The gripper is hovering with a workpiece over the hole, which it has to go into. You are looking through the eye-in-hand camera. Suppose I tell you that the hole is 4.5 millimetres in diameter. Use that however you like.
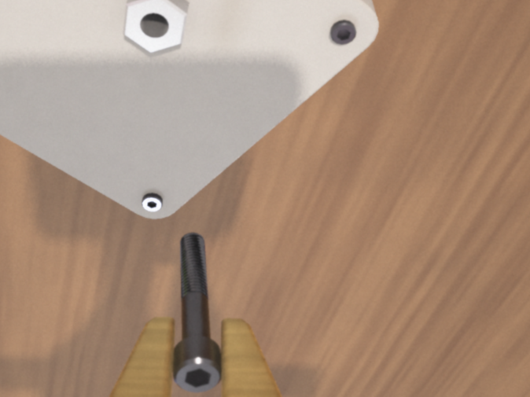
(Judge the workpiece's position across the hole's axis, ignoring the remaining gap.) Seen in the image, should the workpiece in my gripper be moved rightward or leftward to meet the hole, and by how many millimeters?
Leftward, 10 mm
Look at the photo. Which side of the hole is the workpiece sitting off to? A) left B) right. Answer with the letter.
B
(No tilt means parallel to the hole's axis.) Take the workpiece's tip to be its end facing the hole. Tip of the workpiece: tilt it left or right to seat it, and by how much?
Right by 4°
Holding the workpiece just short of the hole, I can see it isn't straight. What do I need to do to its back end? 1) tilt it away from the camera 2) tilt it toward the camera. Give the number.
1
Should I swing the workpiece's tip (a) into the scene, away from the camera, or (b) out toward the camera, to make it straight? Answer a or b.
b
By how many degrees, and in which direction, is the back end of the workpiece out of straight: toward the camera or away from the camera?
9°, toward the camera
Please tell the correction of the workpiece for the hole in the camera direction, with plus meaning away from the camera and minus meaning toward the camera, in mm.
-28 mm
